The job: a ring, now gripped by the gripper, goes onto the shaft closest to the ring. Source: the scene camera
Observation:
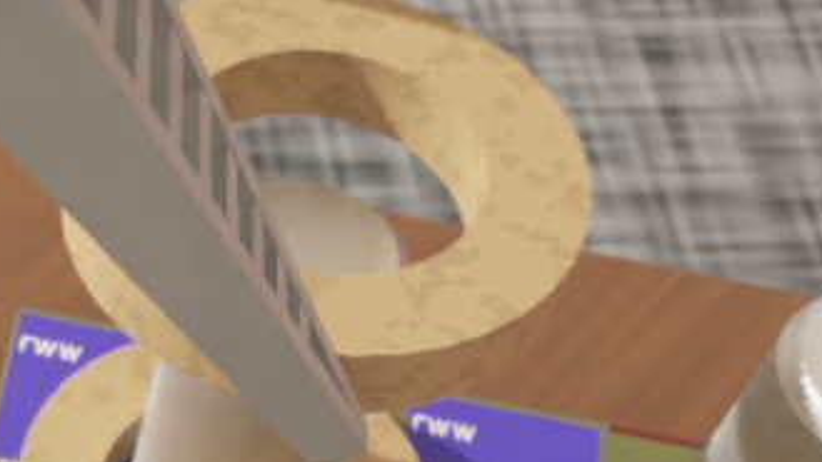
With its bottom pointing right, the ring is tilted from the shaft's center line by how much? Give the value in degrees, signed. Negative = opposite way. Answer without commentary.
2.0

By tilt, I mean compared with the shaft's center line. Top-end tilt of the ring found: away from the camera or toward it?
The top end is tilted 2.6° away from the camera.

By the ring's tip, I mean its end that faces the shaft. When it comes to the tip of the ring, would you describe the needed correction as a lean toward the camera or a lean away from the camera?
Away

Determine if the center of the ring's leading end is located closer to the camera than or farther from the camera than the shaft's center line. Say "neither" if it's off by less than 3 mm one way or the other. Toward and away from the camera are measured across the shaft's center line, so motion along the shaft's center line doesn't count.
neither

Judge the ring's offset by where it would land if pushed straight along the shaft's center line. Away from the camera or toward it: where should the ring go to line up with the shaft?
Toward it
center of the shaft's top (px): [302, 251]
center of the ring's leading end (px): [312, 220]
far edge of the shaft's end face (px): [324, 184]
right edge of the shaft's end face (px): [396, 278]
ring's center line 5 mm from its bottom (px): [322, 185]
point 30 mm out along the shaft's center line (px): [370, 37]
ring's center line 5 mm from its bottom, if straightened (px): [323, 187]
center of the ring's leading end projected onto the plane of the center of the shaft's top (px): [304, 247]
